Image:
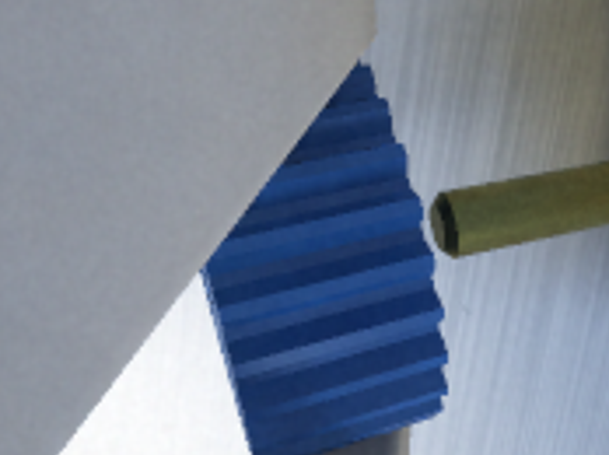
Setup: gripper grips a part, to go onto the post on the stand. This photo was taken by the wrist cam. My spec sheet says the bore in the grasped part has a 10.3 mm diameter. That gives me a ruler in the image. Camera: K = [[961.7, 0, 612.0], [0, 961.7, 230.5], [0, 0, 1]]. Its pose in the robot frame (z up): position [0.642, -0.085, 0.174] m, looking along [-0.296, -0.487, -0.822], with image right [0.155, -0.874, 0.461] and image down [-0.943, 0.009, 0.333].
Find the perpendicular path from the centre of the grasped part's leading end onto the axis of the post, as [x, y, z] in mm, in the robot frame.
[-0.9, -0.2, 0.1]
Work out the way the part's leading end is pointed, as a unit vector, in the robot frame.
[0.24, -0.97, 0.00]
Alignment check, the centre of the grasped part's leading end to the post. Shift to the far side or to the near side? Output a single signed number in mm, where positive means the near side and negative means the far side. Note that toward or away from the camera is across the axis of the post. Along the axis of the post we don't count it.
-0.2
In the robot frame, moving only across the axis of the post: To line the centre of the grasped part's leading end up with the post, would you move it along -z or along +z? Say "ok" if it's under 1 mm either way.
ok
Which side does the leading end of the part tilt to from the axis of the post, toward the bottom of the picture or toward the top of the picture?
Up
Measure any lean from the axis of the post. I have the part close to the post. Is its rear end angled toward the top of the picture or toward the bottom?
Bottom
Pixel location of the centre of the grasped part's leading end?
(382, 231)
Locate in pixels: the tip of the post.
(436, 227)
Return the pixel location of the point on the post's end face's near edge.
(443, 226)
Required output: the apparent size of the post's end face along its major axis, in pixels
48 px
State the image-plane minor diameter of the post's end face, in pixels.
12 px
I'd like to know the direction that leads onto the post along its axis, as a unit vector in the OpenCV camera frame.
[0.89, -0.20, 0.42]
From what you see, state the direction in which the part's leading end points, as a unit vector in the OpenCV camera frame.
[0.88, -0.23, 0.40]
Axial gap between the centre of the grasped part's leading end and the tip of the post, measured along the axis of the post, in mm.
7.4 mm
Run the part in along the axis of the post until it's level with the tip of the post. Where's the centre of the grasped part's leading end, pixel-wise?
(435, 220)
